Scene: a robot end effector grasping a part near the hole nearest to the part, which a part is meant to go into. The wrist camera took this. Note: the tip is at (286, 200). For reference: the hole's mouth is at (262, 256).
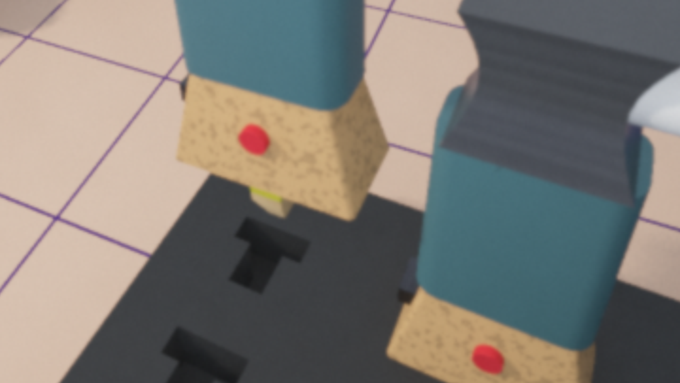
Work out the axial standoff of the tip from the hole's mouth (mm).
21 mm
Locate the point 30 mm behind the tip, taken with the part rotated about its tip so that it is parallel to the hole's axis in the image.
(281, 60)
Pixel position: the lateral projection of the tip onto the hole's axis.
(257, 179)
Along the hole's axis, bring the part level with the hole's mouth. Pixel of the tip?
(288, 278)
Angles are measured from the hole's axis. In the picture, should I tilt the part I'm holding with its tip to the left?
Yes
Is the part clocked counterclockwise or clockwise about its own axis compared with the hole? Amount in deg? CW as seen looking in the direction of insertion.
clockwise, 1°
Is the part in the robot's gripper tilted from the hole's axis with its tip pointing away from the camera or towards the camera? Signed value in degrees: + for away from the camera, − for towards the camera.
-1
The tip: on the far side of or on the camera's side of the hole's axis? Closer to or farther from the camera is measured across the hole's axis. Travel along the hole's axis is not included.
camera's side
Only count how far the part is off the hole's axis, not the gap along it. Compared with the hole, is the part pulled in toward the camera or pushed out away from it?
Pulled in
